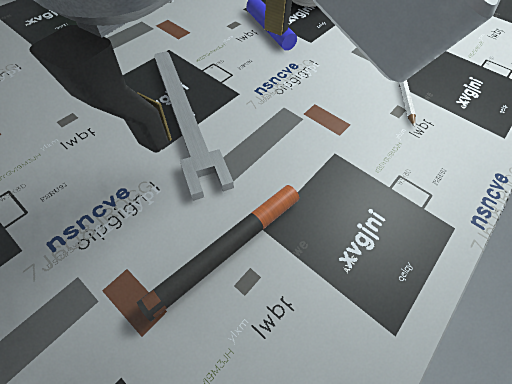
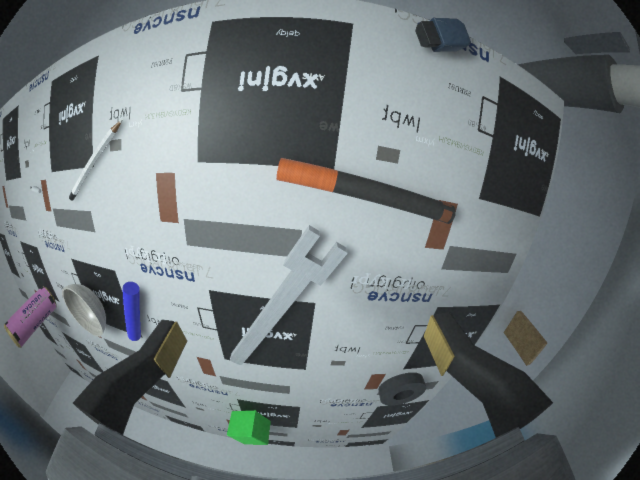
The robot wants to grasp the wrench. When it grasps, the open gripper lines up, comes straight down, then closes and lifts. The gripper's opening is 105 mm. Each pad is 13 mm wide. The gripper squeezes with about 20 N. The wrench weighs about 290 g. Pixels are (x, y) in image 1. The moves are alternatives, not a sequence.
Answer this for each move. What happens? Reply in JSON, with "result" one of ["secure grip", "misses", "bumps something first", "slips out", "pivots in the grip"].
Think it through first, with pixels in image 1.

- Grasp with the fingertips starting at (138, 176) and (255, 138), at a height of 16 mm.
Way in: clear.
Between the pads: nothing. They close 6 mm short of it.
Answer: {"result": "misses"}

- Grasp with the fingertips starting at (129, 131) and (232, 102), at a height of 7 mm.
Way in: clear.
The fingers overlap it by 3 mm from their tips.
Width at the pads: 16 mm
Once gripped, the pads press on it head-on.
Weight: about 290 g
Center of mass: (185, 119), 3 mm horizontally from the middle of where it's gripped
The pads can hold that.
Answer: {"result": "secure grip"}

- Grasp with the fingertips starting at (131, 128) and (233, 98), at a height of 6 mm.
Way in: clear.
The fingers overlap it by 4 mm from their tips.
Width at the pads: 16 mm
Once gripped, the pads press on it head-on.
Weight: about 290 g
Center of mass: (185, 119), 8 mm horizontally from the middle of where it's gripped
The pads can hold that.
Answer: {"result": "secure grip"}

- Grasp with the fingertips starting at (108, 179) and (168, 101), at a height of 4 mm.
Way in: a finger hits the wrench at (169, 97).
Answer: {"result": "bumps something first"}

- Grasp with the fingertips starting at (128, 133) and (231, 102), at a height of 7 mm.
Way in: clear.
The fingers overlap it by 3 mm from their tips.
Width at the pads: 16 mm
Once gripped, the pads press on it head-on.
Weight: about 290 g
Center of mass: (185, 119), 1 mm horizontally from the middle of where it's gripped
The pads can hold that.
Answer: {"result": "secure grip"}
